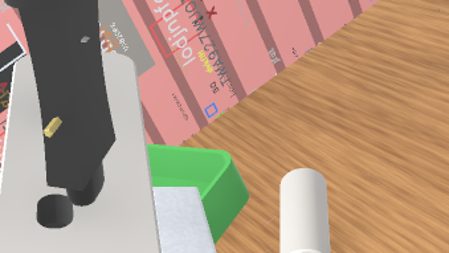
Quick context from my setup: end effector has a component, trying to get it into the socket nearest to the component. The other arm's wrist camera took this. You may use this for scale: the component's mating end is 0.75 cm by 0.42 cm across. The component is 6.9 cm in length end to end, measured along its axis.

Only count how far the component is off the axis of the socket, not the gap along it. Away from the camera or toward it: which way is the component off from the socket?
away

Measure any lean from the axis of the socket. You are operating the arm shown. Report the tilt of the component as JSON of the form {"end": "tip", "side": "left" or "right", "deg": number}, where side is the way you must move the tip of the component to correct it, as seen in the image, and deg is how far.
{"end": "tip", "side": "left", "deg": 6.5}

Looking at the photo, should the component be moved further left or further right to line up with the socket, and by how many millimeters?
Further left, 4.6 mm

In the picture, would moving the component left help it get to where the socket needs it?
Yes

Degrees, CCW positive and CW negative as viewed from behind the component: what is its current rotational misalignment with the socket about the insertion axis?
-22.7°

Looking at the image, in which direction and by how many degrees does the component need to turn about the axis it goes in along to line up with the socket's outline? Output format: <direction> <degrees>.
counterclockwise 22.7

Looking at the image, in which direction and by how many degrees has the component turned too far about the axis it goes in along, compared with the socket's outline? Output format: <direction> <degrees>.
clockwise 22.7
